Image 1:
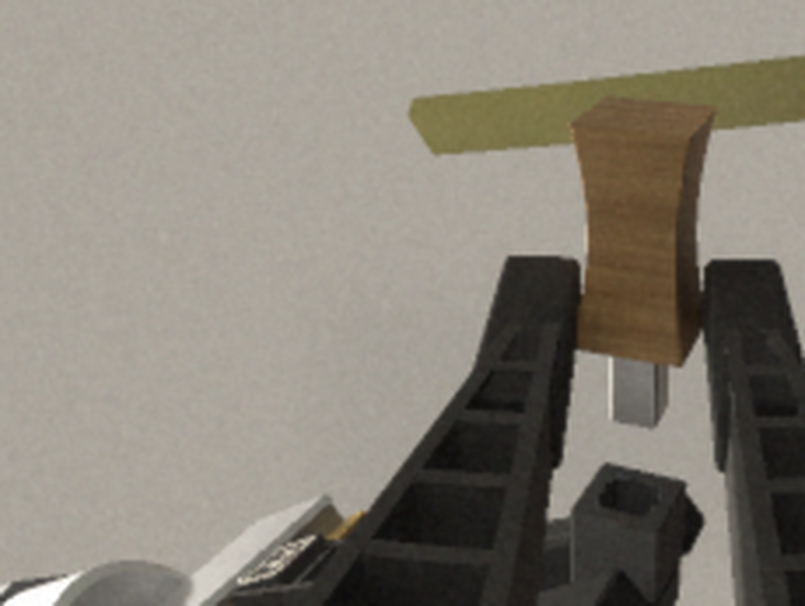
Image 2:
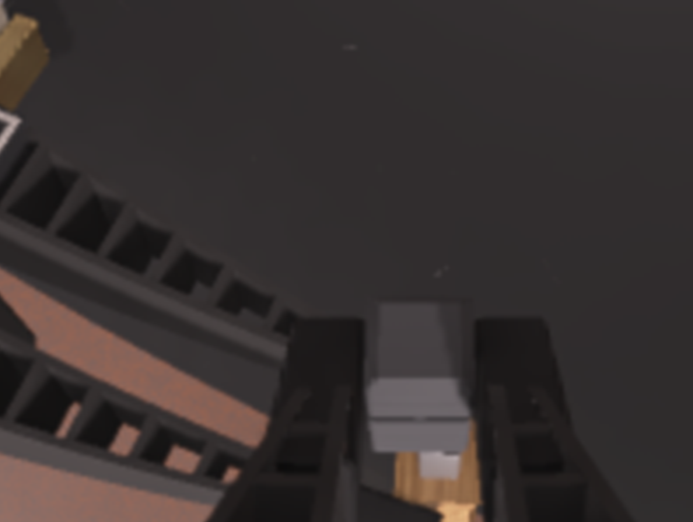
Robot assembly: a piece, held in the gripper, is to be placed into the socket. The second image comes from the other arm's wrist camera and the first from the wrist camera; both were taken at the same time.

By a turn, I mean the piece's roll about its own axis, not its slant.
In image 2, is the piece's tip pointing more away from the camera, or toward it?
toward
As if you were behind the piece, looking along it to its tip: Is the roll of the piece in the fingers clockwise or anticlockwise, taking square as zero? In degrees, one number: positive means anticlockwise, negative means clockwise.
-17
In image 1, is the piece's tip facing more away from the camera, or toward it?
away
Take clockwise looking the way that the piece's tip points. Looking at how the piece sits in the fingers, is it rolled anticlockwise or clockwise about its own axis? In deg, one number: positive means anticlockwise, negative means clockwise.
-17
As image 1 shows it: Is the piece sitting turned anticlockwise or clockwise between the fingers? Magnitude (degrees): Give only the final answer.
clockwise, 17 degrees
